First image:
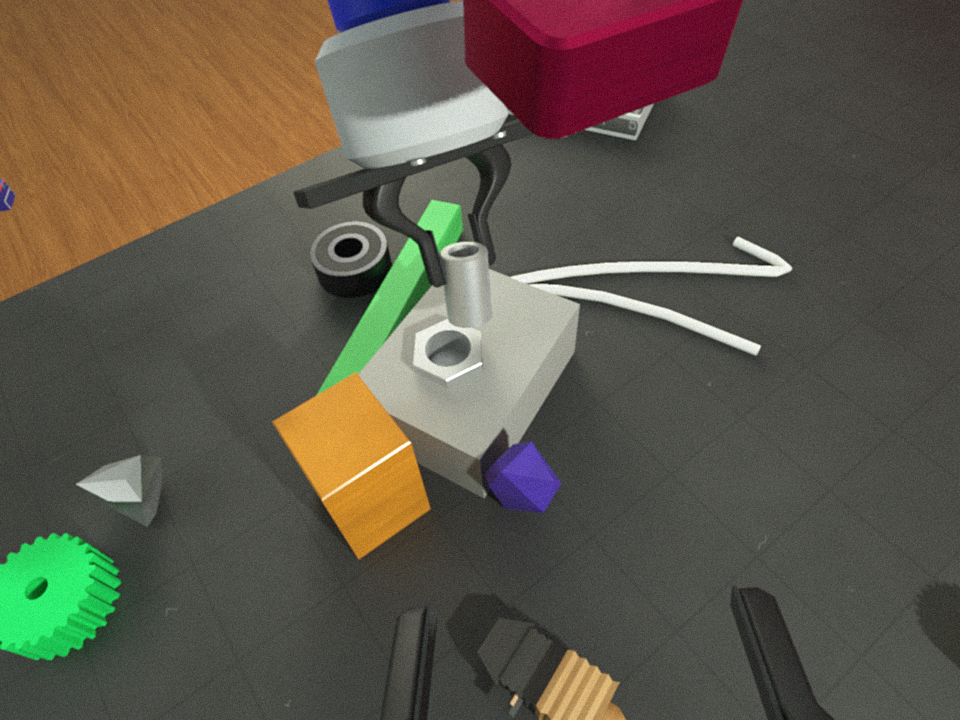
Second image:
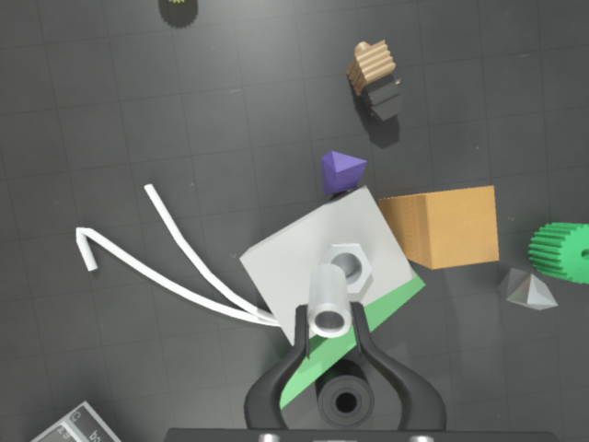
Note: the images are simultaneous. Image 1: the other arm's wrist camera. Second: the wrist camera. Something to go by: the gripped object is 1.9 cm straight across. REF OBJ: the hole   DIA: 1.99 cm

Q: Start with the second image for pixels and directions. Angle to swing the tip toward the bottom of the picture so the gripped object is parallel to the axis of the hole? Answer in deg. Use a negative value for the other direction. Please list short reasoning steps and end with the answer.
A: Tip at (327, 278)
20 mm back along its center line: (328, 305)
If it were straight, that would be at (335, 292)
The difference has a component of 13.8 px toward the bottom of the picture
At about 2.12 px/mm, that's 13.8 / 2.12 = 6.5 mm
Its tail end leans asin(6.5 / 20) = 19° that way, so its tip points toward the top of the picture
Answer: 19
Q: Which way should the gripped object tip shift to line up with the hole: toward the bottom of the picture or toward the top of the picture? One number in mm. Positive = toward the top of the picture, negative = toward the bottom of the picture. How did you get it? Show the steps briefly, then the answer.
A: Tip at (327, 278), hole at (345, 269)
Gap along the axis ≈ 10.9 mm
Pushed straight in, it lands at (324, 272)
Its miss has a component of 3.1 px toward the bottom of the picture
Scale that way ≈ 1.64 px/mm
Offset = 3.1 / 1.64 = 1.9 mm
Answer: 1.9
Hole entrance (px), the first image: (447, 347)
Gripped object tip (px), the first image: (470, 316)
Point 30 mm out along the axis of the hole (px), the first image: (440, 301)
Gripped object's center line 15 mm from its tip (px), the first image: (466, 284)
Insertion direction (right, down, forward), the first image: [0.05, 0.59, 0.81]
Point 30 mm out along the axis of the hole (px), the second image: (362, 287)
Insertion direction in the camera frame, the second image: [-0.02, -0.06, 1.00]
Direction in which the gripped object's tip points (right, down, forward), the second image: [0.12, -0.38, 0.92]
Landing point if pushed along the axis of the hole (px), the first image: (471, 332)
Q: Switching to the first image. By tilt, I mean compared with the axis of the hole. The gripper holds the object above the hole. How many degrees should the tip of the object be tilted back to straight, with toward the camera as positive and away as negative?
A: -21°
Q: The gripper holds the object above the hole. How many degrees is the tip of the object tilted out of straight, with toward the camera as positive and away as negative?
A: +21°
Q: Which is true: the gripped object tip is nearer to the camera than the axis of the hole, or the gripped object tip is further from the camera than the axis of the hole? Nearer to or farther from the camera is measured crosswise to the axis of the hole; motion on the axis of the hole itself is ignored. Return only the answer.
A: Further
